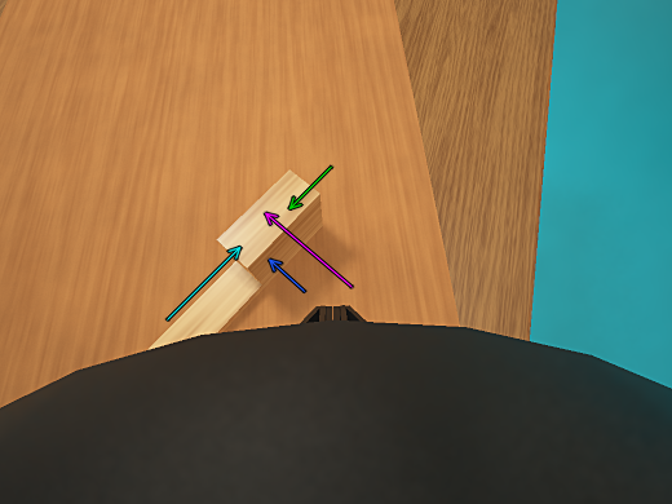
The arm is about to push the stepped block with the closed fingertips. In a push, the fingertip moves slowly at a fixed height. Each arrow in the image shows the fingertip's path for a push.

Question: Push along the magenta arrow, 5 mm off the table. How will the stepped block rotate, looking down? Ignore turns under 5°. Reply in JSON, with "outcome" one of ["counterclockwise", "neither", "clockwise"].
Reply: {"outcome": "counterclockwise"}
